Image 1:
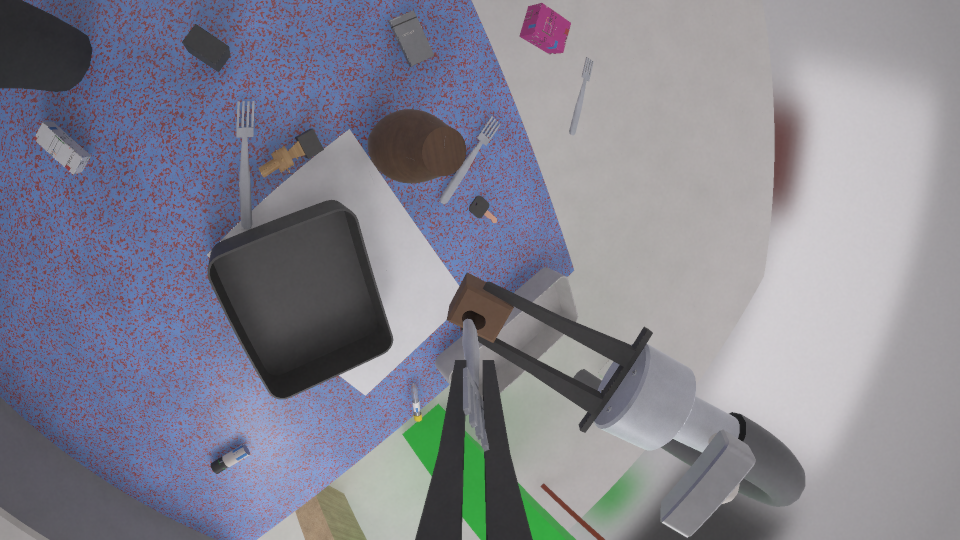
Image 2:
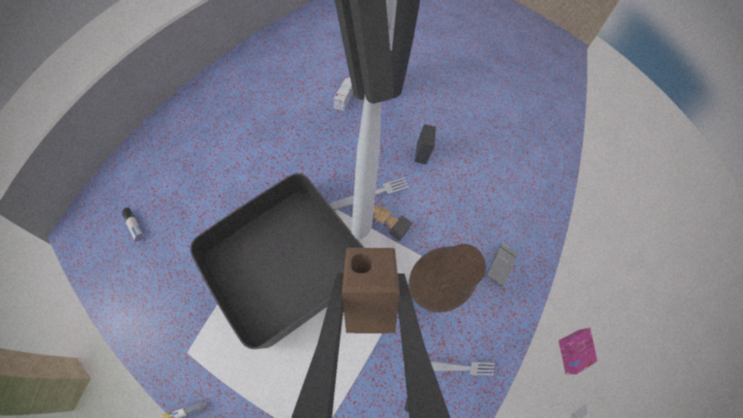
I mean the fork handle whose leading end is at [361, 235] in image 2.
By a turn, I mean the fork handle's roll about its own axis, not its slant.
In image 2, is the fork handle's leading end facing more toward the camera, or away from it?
away
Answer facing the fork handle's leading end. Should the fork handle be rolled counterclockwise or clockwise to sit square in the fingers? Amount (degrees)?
counterclockwise, 23.2 degrees
